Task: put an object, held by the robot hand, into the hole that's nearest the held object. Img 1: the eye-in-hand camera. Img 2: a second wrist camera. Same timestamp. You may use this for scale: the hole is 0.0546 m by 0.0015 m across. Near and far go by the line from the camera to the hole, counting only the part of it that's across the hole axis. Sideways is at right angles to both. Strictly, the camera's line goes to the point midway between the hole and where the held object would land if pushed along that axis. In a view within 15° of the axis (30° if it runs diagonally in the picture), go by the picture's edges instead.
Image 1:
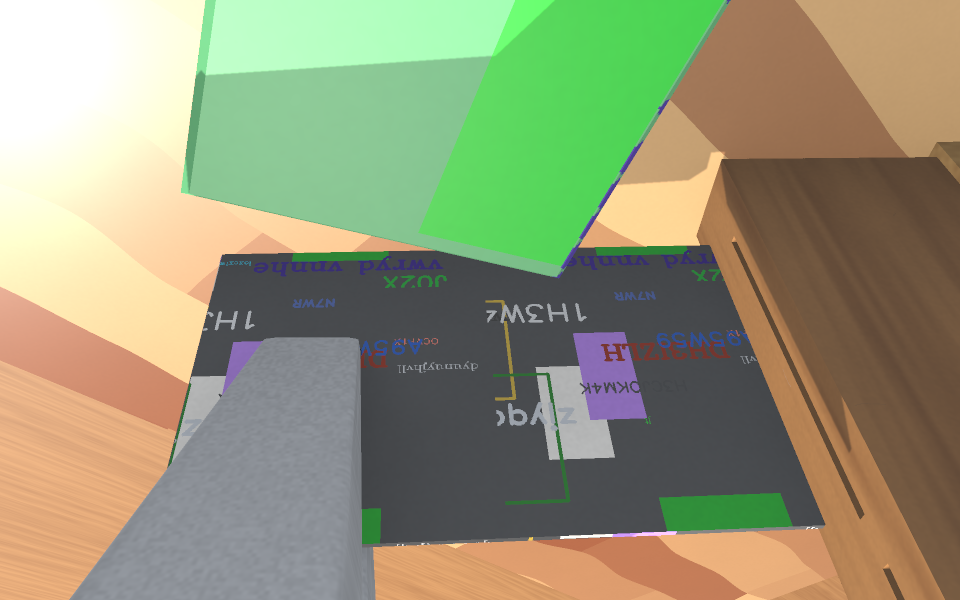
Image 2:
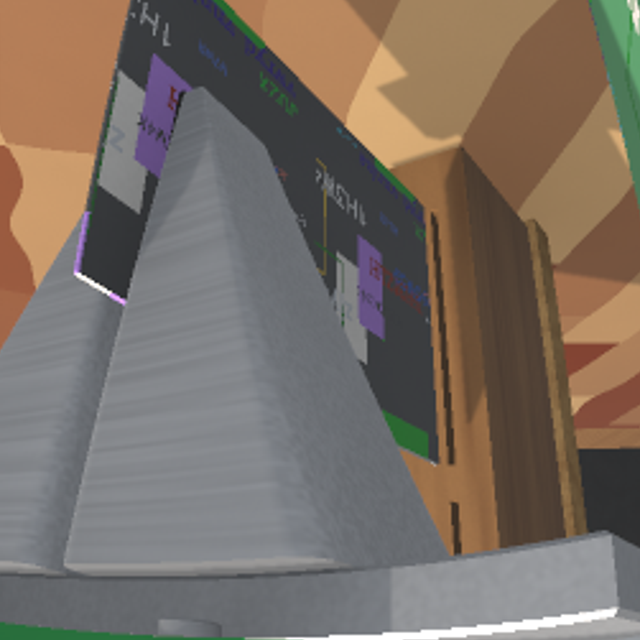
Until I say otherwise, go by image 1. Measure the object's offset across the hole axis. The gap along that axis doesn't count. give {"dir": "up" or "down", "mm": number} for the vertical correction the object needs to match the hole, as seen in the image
{"dir": "up", "mm": 1.2}

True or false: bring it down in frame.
False

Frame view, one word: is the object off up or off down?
down
